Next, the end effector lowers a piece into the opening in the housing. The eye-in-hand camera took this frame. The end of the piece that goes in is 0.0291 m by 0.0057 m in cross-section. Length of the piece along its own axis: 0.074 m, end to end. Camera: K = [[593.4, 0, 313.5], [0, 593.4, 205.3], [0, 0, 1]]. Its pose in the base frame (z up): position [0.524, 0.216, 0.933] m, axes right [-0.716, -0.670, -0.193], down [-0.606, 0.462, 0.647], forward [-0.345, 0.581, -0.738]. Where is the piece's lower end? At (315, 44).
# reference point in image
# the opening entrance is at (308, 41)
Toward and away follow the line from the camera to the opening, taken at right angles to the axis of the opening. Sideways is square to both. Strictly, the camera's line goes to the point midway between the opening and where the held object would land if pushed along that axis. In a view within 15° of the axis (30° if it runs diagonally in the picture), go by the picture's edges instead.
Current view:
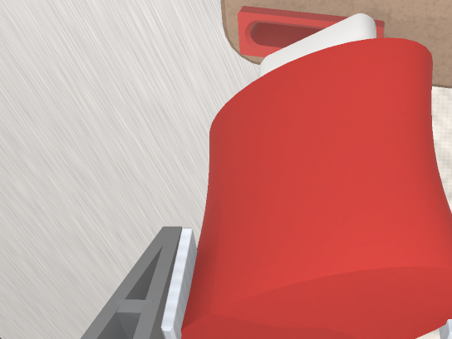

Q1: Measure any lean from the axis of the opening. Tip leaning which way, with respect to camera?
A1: Toward the camera.
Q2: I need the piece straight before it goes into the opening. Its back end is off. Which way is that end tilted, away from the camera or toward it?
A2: Away from the camera.
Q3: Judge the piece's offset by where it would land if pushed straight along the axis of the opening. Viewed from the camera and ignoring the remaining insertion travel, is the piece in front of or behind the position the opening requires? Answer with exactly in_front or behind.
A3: in_front
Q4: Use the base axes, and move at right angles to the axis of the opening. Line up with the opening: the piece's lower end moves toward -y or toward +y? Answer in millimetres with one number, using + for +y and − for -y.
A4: 2.8
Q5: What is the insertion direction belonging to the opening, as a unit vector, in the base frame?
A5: [0.00, 0.00, -1.00]
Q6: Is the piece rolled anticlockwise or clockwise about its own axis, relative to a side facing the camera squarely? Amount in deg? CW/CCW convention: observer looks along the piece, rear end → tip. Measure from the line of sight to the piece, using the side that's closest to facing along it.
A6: Anticlockwise, 29°
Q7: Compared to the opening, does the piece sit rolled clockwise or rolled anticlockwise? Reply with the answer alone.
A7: Anticlockwise
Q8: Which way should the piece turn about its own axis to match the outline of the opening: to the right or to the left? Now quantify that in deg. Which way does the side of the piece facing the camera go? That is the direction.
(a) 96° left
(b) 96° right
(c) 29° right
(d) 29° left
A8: c
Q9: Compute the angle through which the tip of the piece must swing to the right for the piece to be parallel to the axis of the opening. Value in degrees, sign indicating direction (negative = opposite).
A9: 12
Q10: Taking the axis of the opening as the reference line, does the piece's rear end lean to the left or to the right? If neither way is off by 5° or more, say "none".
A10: Right
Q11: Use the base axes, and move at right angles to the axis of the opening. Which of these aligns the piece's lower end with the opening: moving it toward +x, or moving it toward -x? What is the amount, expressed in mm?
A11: +x, 0.9 mm
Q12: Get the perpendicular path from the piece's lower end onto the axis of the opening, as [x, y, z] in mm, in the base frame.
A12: [0.9, 2.8, 0.0]
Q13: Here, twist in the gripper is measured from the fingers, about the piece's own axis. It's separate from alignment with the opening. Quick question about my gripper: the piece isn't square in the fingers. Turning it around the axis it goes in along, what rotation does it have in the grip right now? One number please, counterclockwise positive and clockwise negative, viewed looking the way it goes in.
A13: 29°
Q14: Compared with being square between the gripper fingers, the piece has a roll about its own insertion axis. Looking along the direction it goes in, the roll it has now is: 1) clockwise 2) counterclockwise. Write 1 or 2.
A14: 2
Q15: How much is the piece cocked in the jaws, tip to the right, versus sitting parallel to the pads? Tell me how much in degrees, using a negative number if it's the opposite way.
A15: 0
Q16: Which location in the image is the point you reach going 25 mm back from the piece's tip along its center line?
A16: (314, 113)
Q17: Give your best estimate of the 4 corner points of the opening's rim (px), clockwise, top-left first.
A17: (249, 23), (370, 36), (368, 59), (250, 46)
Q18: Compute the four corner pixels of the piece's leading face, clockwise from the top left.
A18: (259, 59), (364, 9), (374, 29), (271, 76)
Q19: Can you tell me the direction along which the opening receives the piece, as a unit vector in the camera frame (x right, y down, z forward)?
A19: [0.19, -0.65, 0.74]
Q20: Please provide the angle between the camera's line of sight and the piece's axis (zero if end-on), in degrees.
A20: 32°
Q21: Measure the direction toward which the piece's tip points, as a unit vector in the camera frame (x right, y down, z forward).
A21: [0.01, -0.74, 0.68]
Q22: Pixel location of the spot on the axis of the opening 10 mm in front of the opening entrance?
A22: (299, 61)
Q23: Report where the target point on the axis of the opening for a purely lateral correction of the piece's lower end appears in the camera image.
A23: (305, 49)
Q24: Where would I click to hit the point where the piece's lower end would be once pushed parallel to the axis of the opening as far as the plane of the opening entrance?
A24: (319, 36)
